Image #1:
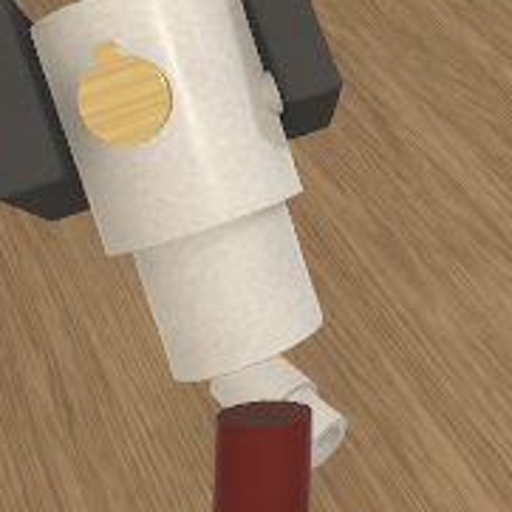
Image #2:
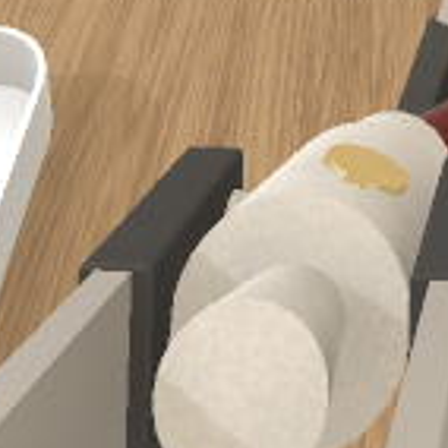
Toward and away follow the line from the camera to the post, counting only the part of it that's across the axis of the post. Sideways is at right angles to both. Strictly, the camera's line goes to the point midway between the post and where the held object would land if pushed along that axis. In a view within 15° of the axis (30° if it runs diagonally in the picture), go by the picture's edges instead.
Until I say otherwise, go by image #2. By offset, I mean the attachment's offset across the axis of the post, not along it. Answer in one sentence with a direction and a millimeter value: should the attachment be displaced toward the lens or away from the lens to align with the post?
It should be displaced 2.5 mm away from the lens.

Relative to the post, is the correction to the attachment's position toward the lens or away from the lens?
Away from the lens

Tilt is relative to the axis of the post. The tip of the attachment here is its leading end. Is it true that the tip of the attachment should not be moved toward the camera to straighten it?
No

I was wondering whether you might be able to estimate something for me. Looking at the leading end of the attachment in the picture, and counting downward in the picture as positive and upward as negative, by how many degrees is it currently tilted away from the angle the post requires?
-9°
